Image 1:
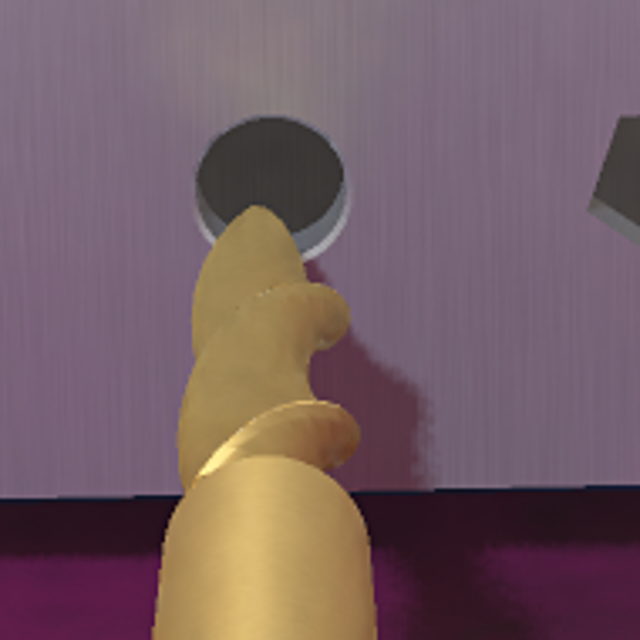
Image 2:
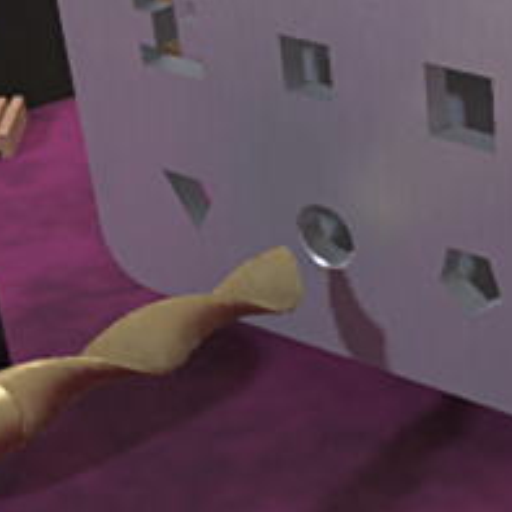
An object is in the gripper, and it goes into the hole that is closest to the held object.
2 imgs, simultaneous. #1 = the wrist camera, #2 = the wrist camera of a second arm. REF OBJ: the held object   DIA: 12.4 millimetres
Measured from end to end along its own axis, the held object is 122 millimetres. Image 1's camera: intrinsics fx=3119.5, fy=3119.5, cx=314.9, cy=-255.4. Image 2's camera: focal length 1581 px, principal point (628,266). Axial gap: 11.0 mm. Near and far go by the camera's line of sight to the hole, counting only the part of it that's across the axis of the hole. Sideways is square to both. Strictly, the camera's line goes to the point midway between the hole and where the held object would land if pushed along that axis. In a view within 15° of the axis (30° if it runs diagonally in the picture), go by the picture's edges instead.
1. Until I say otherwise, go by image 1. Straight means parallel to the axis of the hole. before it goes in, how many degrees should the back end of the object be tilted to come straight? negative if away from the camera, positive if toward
-8°

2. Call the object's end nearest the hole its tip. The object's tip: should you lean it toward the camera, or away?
toward

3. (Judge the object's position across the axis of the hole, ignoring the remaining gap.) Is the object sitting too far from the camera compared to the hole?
Yes

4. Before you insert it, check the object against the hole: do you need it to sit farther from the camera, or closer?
Closer
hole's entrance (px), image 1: (271,191)
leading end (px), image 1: (271,277)
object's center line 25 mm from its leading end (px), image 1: (270,361)
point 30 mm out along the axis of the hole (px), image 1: (274,332)
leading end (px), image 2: (289,276)
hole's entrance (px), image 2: (324,236)
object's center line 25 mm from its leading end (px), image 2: (195,321)
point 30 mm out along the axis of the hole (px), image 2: (218,307)
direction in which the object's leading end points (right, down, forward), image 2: [0.50, -0.32, 0.81]
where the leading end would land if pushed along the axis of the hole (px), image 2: (326,251)
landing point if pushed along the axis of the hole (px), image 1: (270,228)
